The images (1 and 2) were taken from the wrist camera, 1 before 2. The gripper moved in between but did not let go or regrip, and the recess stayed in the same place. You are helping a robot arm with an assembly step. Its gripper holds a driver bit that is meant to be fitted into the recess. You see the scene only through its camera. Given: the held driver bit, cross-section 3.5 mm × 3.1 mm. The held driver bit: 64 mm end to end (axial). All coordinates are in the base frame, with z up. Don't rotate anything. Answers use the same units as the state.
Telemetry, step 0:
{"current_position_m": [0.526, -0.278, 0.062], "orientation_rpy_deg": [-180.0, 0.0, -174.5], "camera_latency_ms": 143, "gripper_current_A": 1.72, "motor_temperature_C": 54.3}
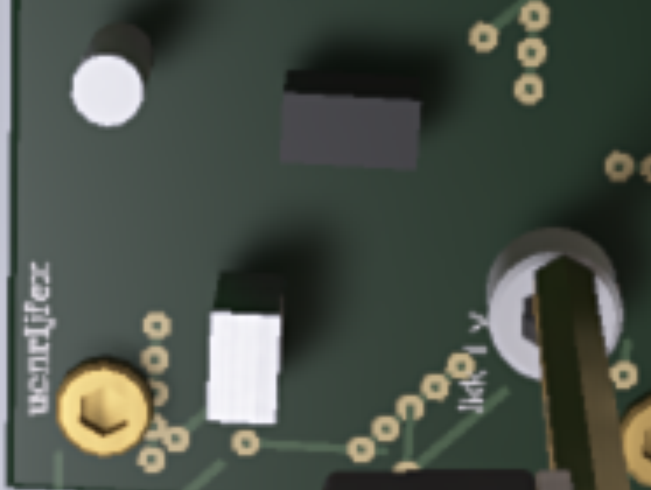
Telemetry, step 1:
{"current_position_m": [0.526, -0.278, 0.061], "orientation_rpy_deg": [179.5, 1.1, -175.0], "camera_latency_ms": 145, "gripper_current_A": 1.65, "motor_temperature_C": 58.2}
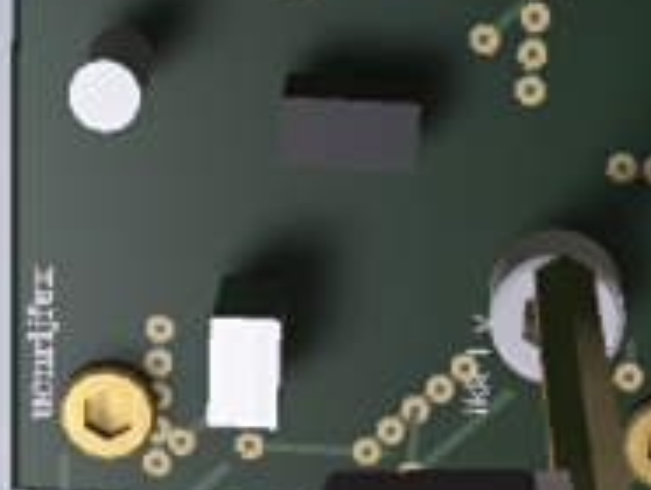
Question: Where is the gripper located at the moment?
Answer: [0.526, -0.278, 0.061]
